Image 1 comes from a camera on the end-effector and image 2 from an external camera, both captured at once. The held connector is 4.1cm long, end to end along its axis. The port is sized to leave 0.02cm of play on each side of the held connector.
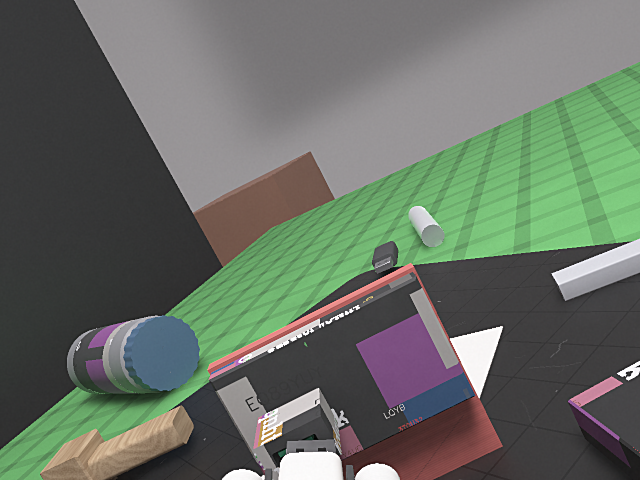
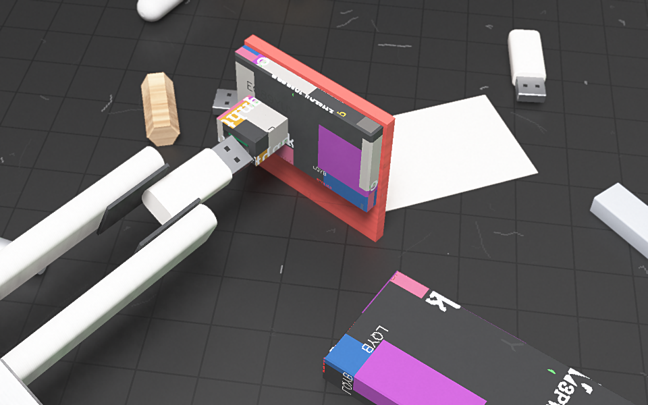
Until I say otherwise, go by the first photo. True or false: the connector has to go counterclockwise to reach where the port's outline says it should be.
True.
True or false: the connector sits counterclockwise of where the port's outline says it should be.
False.
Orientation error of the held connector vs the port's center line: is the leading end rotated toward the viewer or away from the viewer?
away
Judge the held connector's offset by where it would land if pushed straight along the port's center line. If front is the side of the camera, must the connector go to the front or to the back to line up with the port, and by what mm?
To the back, 2 mm.
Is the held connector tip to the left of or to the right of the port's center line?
right
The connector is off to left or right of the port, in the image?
Right
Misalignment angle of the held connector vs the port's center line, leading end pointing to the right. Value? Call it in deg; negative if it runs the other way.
1
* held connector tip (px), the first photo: (311, 448)
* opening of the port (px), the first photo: (297, 451)
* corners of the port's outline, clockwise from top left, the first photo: (271, 454), (314, 433), (323, 448), (280, 470)
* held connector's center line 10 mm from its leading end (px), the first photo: (311, 467)
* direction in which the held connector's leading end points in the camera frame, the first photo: [-0.01, -0.09, 1.00]
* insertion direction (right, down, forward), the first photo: [-0.03, -0.17, 0.98]
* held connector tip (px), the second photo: (240, 149)
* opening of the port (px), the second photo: (236, 142)
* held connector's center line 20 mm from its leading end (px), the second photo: (201, 177)
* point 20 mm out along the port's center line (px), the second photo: (196, 171)
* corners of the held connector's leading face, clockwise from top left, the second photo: (231, 134), (254, 159), (249, 164), (227, 140)
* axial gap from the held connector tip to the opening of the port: 2 mm
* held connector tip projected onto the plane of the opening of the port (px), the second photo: (244, 147)
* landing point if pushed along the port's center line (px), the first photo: (311, 445)
